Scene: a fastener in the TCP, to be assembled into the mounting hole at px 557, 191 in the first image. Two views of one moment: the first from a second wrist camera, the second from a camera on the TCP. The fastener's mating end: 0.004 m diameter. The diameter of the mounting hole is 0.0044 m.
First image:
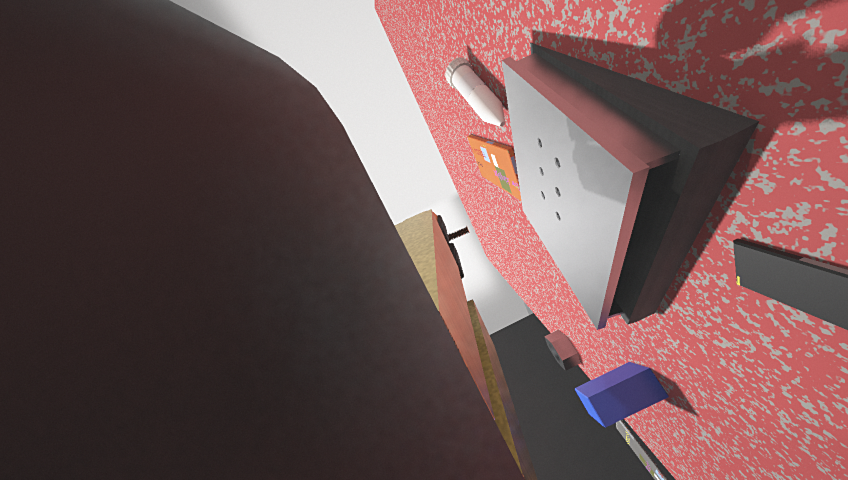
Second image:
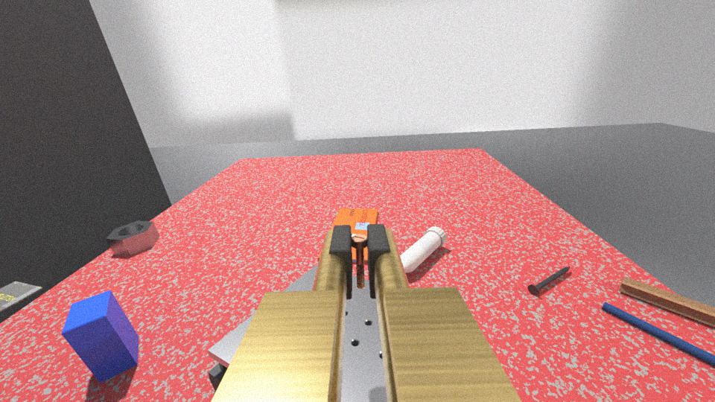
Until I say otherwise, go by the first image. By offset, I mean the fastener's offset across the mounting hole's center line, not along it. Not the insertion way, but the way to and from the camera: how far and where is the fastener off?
11.6 mm too close to the camera

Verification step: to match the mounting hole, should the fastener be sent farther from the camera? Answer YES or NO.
YES
